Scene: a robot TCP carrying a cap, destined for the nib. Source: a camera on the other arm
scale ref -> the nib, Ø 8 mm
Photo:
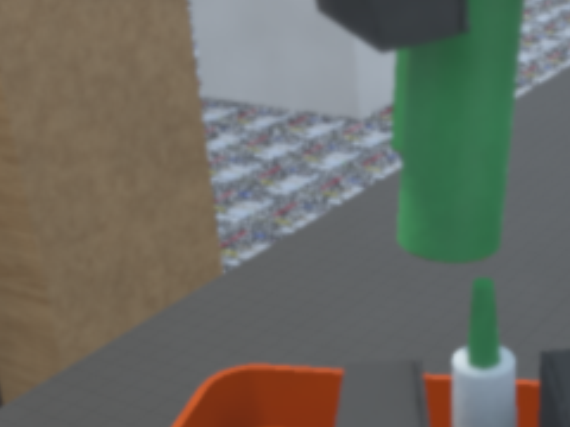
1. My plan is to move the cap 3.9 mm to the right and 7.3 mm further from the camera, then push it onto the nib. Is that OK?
Not yet. That move goes the wrong way. Swing the cap's tail end 5.2° to the left and 3.2° nearer to the camera, pivoting on its leading end. Move the cap 3.9 mm to the right and 7.3 mm nearer to the camera. Then push it straight on.
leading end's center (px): (448, 242)
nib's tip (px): (483, 282)
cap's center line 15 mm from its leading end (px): (458, 118)
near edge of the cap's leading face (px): (448, 264)
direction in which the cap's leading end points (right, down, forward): [-0.05, 0.90, 0.44]
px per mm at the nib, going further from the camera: 4.3
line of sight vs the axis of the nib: 61.3°
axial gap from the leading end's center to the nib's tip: 1.3 mm
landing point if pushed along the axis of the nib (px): (448, 253)
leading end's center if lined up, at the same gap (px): (483, 271)
